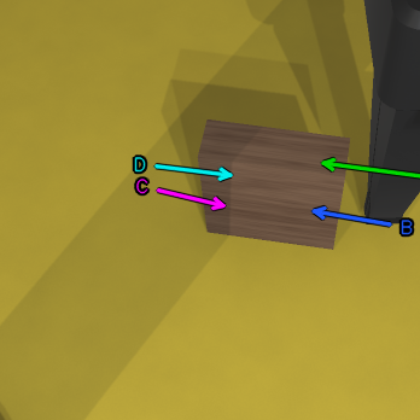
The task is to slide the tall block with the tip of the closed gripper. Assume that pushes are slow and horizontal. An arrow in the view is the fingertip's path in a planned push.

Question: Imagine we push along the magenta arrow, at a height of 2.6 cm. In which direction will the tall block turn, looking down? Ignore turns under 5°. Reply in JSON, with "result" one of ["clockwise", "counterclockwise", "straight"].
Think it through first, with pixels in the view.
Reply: The push goes from [158, 190] to [223, 205].
In the view, it goes mostly right.
The center of mass is at [273, 188]. Projected to the push's height, it's at [273, 196].
The push's line passes below the center of mass.
Pushing right, below the center of mass, turns it counterclockwise.
Answer: {"result": "counterclockwise"}
